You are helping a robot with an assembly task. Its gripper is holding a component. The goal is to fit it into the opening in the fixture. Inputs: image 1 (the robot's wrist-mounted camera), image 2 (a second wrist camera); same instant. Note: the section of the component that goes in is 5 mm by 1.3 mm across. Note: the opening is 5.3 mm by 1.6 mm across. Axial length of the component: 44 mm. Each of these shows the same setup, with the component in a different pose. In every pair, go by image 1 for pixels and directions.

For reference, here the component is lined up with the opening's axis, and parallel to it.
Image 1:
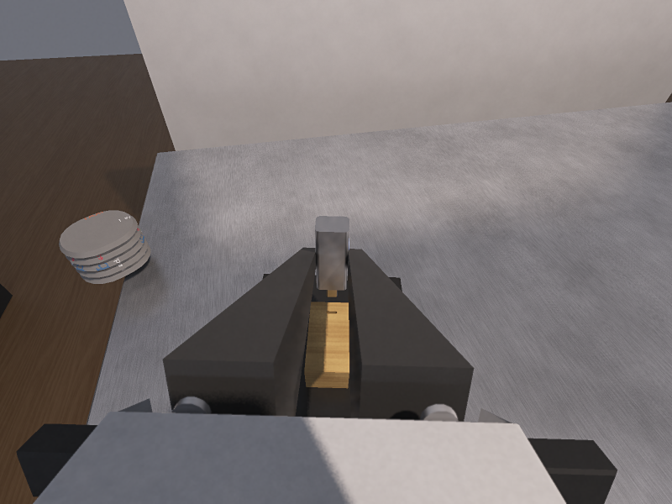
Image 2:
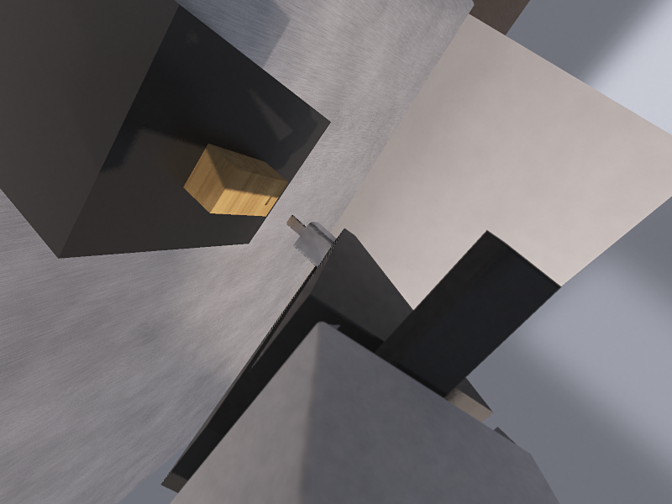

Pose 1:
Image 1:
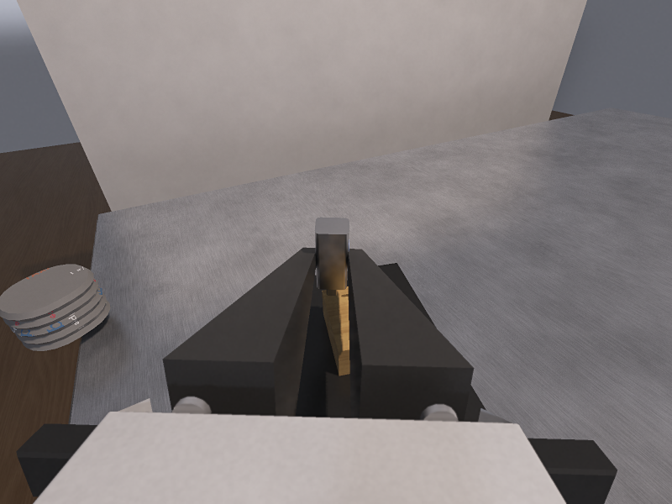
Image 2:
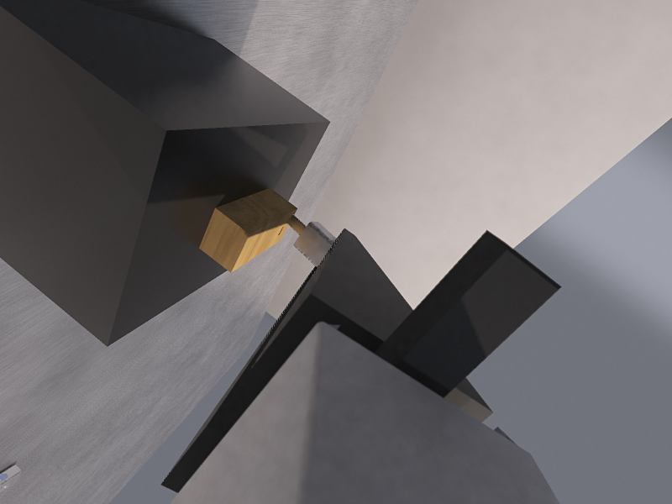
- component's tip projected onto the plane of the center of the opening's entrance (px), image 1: (331, 295)
